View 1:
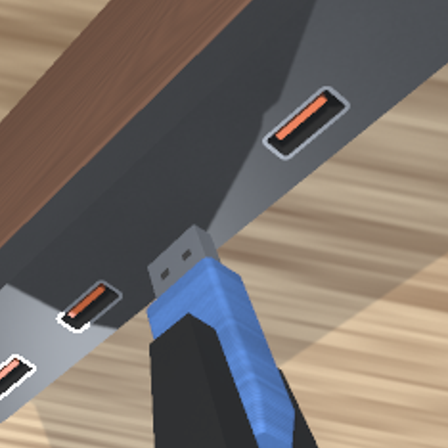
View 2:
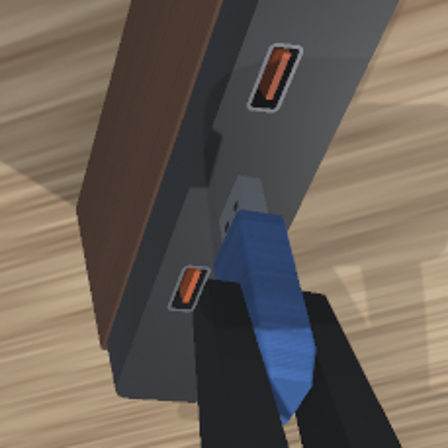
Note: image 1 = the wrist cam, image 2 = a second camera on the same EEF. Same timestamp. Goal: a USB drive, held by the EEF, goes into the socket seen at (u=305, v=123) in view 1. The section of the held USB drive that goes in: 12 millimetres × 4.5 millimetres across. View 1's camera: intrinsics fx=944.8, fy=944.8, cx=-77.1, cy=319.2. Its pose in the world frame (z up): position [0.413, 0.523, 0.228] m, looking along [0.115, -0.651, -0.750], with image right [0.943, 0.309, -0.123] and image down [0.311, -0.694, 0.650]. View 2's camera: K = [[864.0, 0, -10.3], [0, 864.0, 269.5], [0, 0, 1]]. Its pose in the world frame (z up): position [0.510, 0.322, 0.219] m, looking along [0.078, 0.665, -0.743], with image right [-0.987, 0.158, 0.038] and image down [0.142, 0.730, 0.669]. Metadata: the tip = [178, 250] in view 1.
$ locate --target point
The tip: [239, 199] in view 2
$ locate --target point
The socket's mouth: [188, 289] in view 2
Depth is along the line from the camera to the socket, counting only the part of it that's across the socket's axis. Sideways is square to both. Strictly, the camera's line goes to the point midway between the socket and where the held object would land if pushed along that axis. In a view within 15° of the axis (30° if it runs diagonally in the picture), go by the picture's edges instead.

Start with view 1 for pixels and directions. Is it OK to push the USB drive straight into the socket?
Not yet. Tilt the USB drive's tail end 6 degrees left and 3 degrees closer to the camera, pivoting on its tip. Shift the USB drive 25.2 mm right and 15.7 mm closer to the camera. Then slide it straight in.
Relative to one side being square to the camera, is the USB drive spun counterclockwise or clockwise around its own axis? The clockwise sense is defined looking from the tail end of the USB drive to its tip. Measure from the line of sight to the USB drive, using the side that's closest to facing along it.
counterclockwise
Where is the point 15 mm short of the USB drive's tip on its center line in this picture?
[196, 304]
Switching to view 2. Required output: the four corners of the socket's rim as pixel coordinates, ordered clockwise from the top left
[186, 267], [208, 269], [191, 309], [170, 308]
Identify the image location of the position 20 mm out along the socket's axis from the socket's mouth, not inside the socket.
[208, 354]
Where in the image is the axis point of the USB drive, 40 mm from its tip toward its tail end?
[269, 355]
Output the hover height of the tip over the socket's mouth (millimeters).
5.5 mm
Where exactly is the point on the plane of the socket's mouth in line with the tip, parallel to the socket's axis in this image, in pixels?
[232, 183]
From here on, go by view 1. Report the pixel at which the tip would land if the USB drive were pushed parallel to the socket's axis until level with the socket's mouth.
[176, 233]
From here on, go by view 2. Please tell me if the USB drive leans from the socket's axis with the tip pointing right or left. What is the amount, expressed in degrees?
right, 7 degrees
